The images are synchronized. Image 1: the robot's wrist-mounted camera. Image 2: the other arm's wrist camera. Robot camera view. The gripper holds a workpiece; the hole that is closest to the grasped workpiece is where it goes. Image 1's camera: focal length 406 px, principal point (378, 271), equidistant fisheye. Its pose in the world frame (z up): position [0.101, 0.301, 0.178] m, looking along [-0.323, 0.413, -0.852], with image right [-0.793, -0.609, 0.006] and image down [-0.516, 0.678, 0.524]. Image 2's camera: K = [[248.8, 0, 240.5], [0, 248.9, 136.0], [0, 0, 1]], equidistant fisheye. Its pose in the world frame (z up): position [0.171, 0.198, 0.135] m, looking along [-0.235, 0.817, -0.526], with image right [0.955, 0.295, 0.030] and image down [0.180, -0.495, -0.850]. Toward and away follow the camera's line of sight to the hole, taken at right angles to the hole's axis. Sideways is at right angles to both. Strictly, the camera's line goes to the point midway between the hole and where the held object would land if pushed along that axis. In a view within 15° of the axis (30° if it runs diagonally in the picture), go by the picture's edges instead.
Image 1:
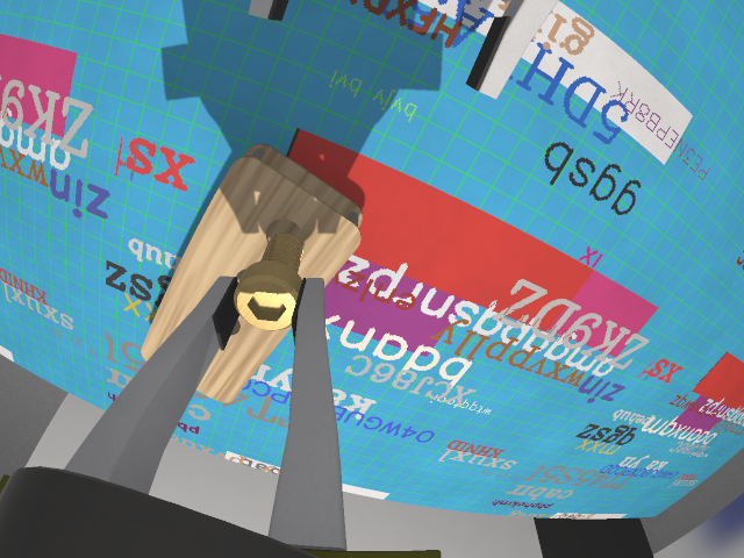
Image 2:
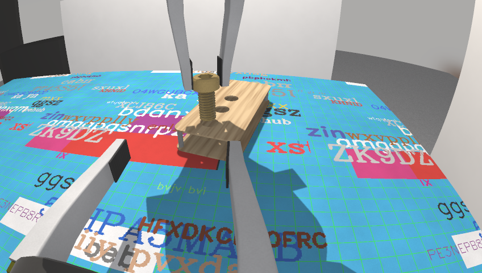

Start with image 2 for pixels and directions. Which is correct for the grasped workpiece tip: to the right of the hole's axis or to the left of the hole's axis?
left
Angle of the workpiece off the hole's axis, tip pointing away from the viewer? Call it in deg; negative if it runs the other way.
-1.1
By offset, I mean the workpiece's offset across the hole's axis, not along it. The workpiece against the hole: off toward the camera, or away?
away
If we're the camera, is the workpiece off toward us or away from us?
away from us
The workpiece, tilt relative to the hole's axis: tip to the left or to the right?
right
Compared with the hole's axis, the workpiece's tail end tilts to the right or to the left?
left
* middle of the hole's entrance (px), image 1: (284, 236)
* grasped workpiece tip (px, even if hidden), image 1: (285, 248)
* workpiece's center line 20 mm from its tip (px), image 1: (277, 273)
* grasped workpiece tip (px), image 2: (208, 117)
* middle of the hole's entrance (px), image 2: (209, 122)
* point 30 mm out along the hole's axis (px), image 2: (208, 92)
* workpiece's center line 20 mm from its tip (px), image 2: (206, 98)
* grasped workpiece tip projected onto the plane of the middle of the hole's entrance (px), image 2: (208, 120)
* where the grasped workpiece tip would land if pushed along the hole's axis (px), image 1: (286, 244)
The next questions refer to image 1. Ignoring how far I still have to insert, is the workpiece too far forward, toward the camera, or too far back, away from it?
It's too far back.
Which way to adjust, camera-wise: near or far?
Near.
